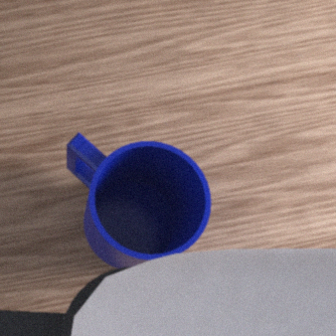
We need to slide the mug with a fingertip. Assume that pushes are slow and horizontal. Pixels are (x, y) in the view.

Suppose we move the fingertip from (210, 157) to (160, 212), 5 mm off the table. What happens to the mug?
It slides, and turns clockwise by about 20° (seen from above).
